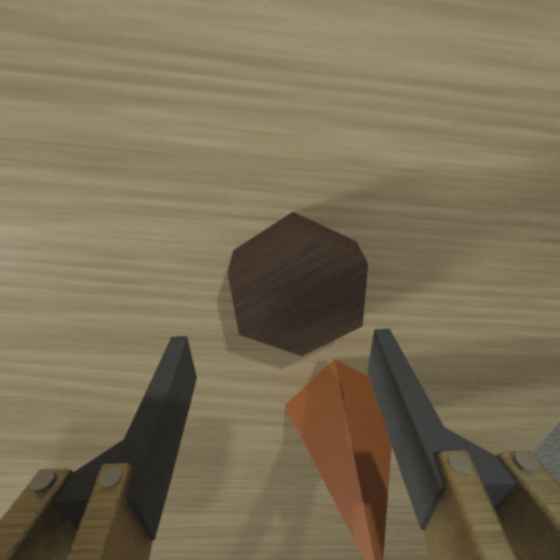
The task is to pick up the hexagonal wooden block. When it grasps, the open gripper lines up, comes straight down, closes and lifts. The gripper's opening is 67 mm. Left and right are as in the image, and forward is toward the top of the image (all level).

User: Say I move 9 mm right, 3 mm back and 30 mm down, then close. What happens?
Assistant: It's held firmly, and lifts cleanly.

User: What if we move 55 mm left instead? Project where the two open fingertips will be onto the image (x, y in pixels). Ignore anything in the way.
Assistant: (44, 360) and (224, 354)

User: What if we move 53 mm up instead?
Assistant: (145, 523) and (429, 512)

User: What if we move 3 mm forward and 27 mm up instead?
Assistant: (171, 417) and (396, 409)
